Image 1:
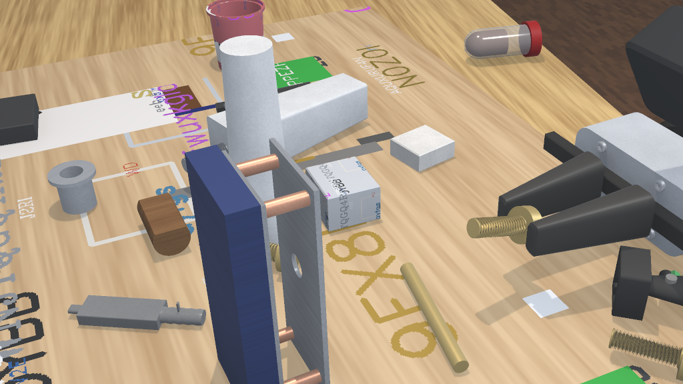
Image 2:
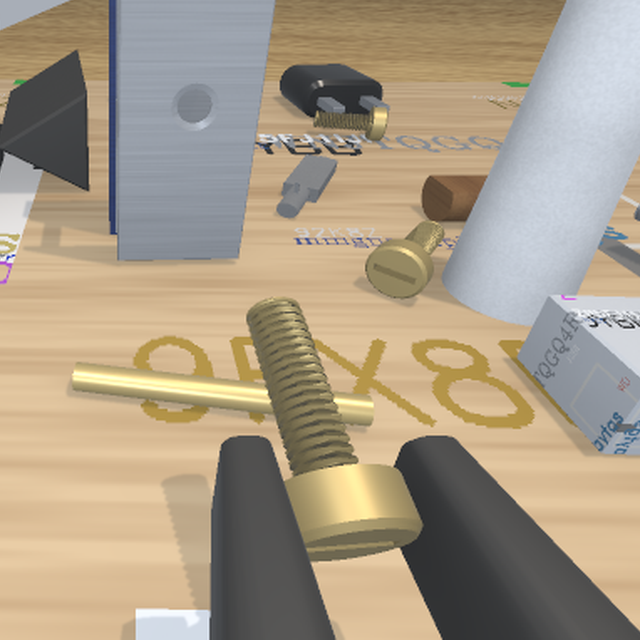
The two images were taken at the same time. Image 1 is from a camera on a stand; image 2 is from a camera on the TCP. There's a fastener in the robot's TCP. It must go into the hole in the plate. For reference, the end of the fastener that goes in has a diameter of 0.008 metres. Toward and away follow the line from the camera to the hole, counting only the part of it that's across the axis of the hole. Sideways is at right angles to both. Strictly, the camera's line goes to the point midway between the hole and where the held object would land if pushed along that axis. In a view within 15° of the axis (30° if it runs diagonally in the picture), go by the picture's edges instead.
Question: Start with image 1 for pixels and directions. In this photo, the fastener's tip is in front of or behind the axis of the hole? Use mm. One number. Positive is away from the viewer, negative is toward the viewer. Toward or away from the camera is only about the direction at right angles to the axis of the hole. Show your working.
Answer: Image 1: tip at [472, 228], hole at [302, 263]
Image 2: tip at [272, 311], hole at [195, 107]
Let g be the gap along the axis, d the offset away from image 1's camera, and s the offset downward in image 1
s ≈ 6.8 mm
In image 1 it looks 65.4 mm out along the axis: 0.96 g - 0.28 d = 65.4
In image 2 it looks 30.8 mm out along the axis: 0.33 g + 0.9 d + 0.27 s = 30.8
Solving: g = 70.0 mm, d = 6.5 mm
Answer: 6.5
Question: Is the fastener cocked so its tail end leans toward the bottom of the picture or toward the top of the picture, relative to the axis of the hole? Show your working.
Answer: Tip at [472, 228]
20 mm back along its center line: [511, 225]
If it were straight, that would be at [516, 213]
The difference has a component of 10.0 px toward the bottom of the picture
At about 2.58 px/mm, that's 10.0 / 2.58 = 3.9 mm
Its tail end leans asin(3.9 / 20) = 11° that way, so its tip points toward the top of the picture
Answer: down
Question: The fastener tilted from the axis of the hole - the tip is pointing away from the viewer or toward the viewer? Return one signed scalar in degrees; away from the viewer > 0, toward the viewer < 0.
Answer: -14
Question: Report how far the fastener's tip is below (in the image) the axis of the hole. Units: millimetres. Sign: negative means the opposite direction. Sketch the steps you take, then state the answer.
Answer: Tip at [472, 228], hole at [302, 263]
Gap along the axis ≈ 69.9 mm
Pushed straight in, it lands at [303, 284]
Its miss has a component of 19.8 px toward the bottom of the picture
Scale that way ≈ 2.93 px/mm
Offset = 19.8 / 2.93 = 6.8 mm
Answer: 6.8
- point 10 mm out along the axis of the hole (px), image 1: [328, 255]
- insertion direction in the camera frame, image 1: [-0.90, 0.26, -0.35]
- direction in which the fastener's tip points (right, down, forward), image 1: [-0.85, 0.02, -0.53]
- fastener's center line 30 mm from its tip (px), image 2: [350, 544]
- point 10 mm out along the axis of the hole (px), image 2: [202, 119]
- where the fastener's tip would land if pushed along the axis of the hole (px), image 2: [193, 143]
